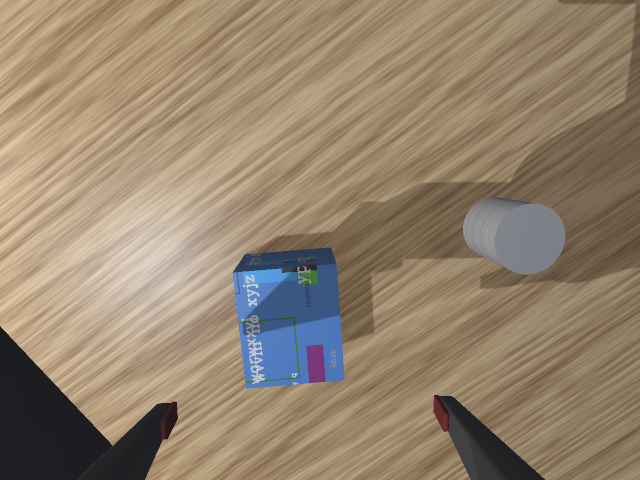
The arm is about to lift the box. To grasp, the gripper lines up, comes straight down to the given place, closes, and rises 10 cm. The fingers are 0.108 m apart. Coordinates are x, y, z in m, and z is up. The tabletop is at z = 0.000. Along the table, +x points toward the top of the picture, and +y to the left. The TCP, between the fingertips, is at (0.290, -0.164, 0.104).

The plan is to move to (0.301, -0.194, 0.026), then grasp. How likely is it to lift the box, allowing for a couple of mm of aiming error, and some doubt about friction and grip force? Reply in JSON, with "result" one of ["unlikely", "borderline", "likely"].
{"result": "unlikely"}
